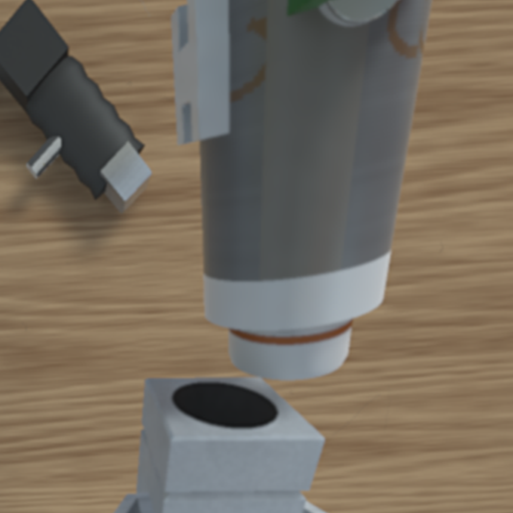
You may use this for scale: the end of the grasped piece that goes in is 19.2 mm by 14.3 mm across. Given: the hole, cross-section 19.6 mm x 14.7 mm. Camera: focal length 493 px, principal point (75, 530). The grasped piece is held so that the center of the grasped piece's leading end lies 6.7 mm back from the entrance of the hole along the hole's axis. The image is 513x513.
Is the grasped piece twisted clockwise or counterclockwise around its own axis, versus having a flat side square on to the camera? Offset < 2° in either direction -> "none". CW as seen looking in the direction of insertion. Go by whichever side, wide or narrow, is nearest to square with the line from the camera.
Counterclockwise

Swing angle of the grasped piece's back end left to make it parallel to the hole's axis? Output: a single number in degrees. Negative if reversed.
-9.3

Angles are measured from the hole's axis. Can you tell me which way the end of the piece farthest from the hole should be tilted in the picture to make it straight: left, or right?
Right

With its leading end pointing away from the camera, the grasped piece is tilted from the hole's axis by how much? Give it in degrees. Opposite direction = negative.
4.6

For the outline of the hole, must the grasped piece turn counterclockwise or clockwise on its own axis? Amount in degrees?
Clockwise, 0.7°

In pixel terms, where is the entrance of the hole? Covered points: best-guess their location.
(223, 402)

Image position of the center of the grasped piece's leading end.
(284, 356)

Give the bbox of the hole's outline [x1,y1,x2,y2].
[171, 381, 278, 429]

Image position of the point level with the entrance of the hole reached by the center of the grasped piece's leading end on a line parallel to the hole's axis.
(273, 403)
